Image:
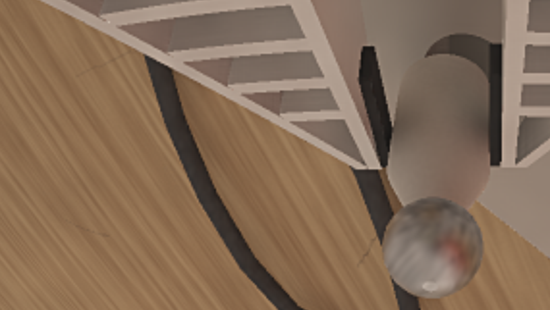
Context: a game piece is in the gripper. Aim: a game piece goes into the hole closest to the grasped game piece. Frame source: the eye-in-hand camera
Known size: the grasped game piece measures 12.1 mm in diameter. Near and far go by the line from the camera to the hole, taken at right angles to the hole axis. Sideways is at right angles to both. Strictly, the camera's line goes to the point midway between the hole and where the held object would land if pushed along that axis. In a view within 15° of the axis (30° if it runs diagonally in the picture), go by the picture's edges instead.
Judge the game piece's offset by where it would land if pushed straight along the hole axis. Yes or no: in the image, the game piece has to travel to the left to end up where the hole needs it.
No
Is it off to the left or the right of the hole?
left
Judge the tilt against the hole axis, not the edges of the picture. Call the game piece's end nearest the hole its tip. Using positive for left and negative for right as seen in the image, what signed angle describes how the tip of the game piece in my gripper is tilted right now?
18°
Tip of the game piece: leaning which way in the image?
Left
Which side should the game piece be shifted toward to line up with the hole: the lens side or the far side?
the lens side
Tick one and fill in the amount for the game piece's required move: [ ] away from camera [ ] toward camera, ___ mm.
Toward camera, 1.5 mm
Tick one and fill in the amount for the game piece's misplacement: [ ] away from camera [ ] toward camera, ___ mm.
Away from camera, 1.5 mm
